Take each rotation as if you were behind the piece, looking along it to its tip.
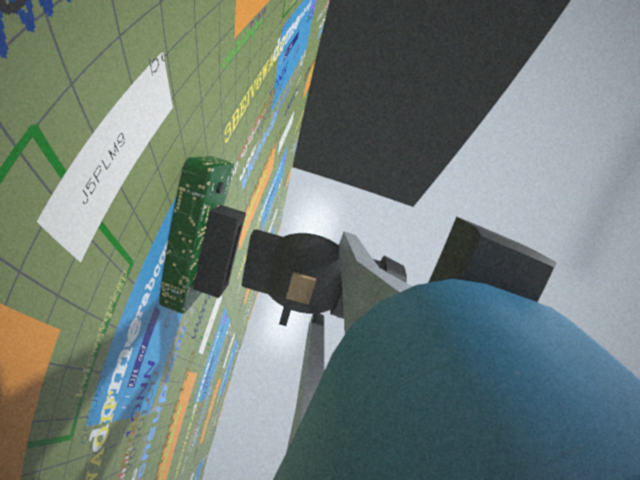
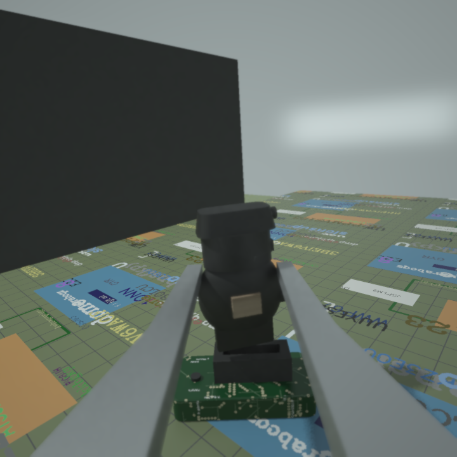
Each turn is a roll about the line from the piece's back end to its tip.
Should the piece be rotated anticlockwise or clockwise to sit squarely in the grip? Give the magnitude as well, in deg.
13° clockwise
